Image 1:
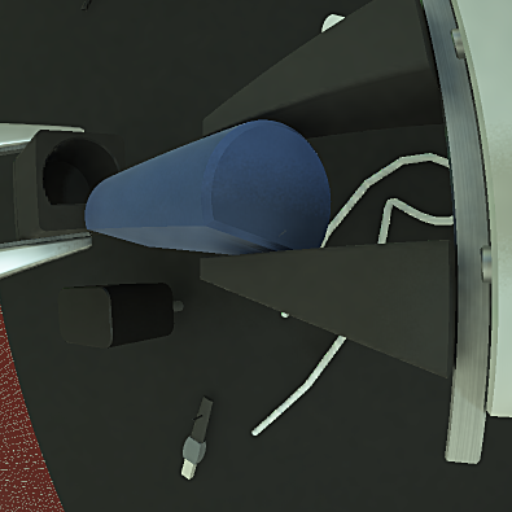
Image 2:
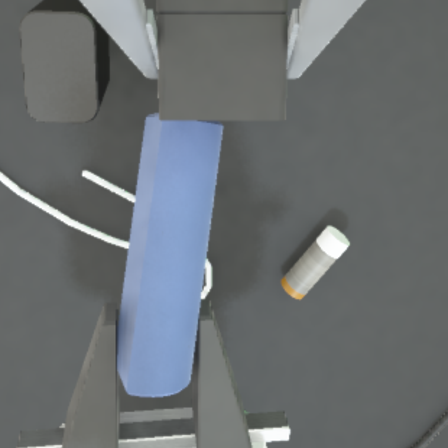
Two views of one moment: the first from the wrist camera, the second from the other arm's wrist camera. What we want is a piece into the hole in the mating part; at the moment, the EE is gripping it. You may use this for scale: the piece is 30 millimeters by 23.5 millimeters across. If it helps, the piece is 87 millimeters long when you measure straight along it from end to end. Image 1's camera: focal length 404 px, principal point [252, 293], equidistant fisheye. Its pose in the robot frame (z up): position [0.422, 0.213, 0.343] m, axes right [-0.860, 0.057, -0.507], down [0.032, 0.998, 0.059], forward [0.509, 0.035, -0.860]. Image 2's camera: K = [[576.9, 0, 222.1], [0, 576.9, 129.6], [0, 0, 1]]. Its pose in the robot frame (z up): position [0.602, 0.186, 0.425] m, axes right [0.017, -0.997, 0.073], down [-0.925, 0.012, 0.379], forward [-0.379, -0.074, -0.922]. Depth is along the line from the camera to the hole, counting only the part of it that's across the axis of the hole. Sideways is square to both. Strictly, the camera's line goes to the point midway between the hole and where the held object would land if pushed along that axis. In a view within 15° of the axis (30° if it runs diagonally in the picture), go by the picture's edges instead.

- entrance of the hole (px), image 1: [83, 178]
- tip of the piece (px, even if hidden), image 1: [123, 215]
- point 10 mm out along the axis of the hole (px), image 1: [95, 171]
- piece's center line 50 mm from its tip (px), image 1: [184, 208]
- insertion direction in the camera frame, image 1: [-0.73, 0.02, 0.69]
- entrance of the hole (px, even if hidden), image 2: [222, 112]
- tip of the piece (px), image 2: [179, 116]
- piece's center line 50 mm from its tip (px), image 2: [159, 266]
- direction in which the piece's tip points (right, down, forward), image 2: [0.13, -0.99, 0.03]
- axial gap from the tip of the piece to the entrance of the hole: 3 mm
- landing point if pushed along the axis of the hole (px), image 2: [179, 106]
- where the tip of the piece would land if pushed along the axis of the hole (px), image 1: [119, 216]
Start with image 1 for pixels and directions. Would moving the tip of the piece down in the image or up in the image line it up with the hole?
up
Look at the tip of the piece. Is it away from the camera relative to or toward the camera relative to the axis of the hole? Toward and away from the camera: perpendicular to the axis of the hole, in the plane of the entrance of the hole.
away
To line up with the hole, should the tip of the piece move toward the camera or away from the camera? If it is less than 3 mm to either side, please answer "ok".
toward
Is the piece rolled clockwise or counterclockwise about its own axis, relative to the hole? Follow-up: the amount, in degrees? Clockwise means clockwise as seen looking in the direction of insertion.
clockwise, 19°
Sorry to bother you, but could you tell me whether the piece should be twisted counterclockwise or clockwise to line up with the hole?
Counterclockwise
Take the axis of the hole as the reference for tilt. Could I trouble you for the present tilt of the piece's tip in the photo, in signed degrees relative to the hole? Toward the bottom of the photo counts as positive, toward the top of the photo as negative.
-2°
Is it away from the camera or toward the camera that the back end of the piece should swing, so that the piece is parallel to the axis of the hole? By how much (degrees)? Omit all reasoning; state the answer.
away, 13°
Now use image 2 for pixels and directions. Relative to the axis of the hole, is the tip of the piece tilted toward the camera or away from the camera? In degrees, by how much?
away, 11°
